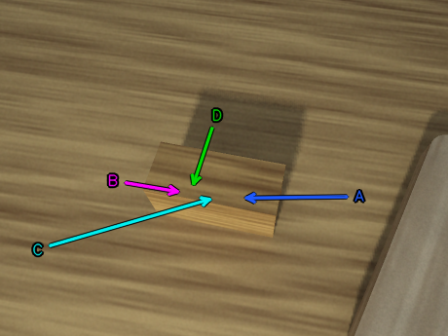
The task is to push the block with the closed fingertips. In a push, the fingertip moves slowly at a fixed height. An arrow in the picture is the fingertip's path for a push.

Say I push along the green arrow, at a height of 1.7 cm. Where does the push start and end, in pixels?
From (212, 128) to (193, 183)

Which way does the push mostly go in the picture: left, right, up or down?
down

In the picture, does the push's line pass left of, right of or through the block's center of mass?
Left of it

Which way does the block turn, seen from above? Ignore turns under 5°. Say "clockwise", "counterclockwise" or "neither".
counterclockwise
